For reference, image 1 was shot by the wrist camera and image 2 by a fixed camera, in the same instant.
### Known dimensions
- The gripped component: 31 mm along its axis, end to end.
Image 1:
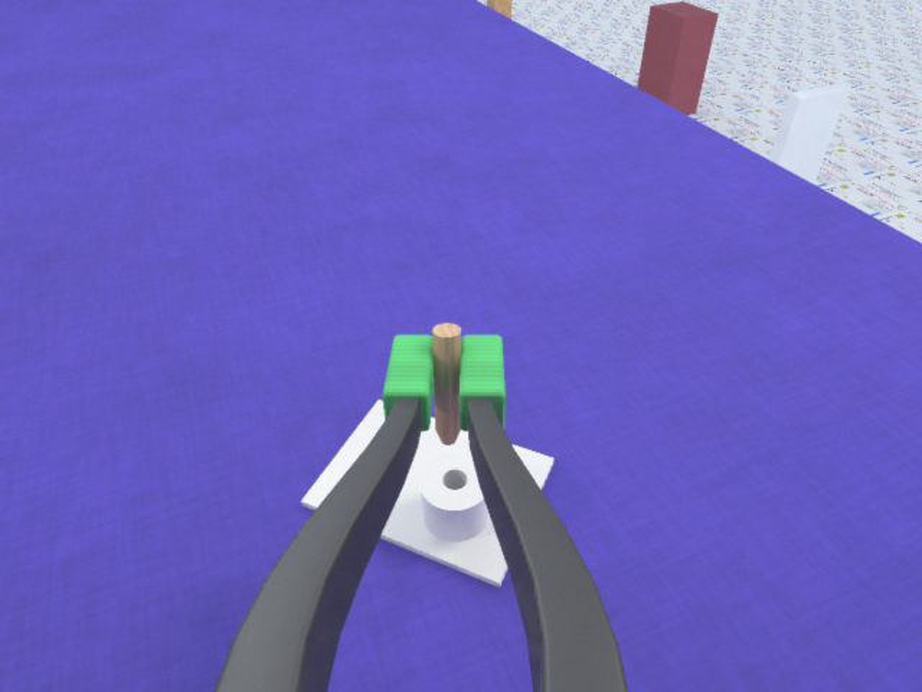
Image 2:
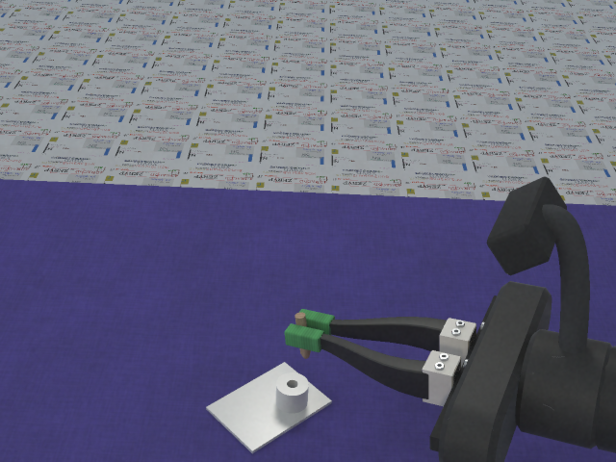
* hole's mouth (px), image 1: (454, 479)
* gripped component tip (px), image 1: (448, 440)
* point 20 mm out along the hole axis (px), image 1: (453, 433)
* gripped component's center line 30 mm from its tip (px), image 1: (446, 335)
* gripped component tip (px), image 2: (306, 356)
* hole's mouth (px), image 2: (292, 383)
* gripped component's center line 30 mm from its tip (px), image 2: (300, 317)
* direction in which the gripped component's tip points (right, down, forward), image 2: [0.12, 0.87, 0.49]
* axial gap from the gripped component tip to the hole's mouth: 27.5 mm
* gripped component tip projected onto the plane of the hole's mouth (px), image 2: (304, 389)
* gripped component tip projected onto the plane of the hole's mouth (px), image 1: (451, 505)
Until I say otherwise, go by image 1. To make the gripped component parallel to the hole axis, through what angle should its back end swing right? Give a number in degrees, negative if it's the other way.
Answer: -1
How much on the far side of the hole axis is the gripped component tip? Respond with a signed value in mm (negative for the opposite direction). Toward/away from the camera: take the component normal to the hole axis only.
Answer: -8.8
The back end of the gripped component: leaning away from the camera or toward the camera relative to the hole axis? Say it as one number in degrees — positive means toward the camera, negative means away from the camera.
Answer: -10
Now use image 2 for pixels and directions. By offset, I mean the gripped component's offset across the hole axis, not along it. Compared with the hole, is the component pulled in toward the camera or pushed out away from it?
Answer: Pulled in
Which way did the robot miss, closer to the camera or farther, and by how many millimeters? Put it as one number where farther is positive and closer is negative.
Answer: -4.2 mm
